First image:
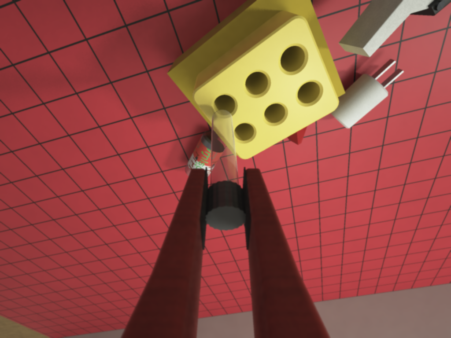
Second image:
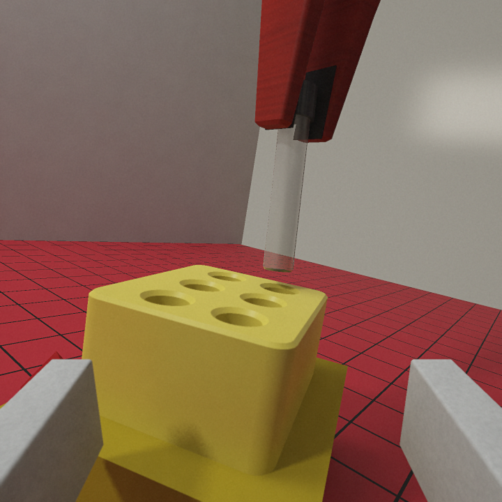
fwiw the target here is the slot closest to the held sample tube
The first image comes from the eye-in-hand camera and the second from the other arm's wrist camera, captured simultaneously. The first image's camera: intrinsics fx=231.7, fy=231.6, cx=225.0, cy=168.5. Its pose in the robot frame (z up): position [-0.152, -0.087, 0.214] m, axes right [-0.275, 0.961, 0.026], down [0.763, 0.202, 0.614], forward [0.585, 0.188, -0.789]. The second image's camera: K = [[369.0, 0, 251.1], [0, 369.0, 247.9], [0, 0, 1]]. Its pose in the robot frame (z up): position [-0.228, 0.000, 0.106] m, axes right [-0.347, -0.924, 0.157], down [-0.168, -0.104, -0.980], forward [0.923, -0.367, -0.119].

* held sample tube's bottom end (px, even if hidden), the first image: (222, 118)
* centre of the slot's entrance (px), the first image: (224, 106)
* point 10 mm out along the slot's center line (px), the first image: (224, 113)
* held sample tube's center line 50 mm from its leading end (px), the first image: (224, 173)
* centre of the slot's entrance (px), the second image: (280, 288)
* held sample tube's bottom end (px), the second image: (277, 270)
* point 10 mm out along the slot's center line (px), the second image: (284, 264)
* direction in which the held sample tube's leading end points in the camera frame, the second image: [-0.11, 0.99, 0.06]
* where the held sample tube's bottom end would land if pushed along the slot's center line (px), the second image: (275, 285)
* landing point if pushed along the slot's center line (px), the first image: (221, 113)
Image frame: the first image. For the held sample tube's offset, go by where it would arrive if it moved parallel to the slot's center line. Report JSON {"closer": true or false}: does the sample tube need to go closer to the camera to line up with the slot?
{"closer": true}
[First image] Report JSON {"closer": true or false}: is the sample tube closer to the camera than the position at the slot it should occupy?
{"closer": false}
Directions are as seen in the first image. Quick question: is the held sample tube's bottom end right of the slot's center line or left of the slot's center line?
left
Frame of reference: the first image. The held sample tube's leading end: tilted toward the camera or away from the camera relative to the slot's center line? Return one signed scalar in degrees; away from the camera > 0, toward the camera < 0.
-5
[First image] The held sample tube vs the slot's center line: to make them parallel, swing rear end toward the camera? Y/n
yes
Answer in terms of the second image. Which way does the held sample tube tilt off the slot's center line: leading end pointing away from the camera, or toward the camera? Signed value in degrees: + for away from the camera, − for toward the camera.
-3
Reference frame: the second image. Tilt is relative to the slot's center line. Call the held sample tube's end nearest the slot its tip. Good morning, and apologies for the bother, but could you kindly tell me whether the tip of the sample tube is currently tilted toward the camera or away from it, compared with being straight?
Toward
